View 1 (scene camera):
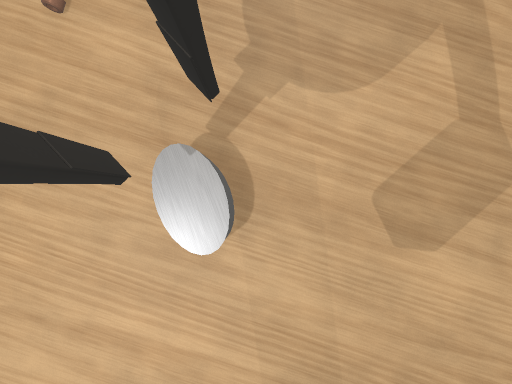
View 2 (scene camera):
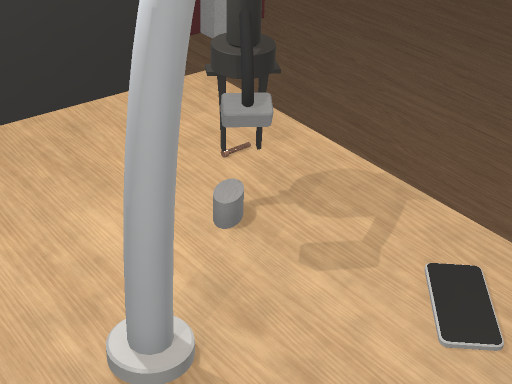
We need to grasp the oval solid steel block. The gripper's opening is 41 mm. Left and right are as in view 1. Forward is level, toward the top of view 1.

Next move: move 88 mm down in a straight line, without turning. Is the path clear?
No.
